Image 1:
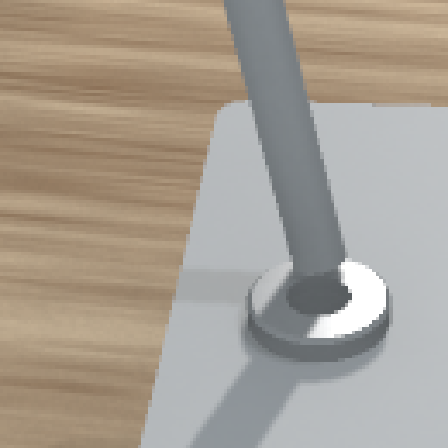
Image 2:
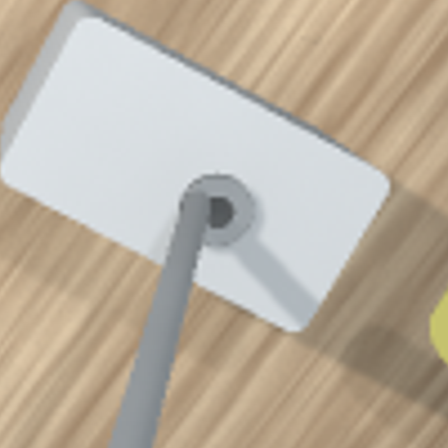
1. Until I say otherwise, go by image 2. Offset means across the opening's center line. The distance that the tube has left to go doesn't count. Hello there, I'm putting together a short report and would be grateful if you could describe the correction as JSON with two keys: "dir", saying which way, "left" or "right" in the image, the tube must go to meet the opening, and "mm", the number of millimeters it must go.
{"dir": "right", "mm": 4}
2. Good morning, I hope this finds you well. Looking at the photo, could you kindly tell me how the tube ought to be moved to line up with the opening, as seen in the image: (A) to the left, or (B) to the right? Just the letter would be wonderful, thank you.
B
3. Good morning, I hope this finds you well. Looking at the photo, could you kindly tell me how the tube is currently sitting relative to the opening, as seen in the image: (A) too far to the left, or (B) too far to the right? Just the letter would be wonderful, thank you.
A
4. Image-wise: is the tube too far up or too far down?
Too far up
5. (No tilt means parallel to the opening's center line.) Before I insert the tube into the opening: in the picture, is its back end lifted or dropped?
Dropped
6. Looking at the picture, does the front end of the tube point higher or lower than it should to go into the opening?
higher
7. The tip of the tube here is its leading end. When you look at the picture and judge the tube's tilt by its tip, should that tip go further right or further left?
The tip should go further left.
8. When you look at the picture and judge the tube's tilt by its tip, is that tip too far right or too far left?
The tip is too far right.
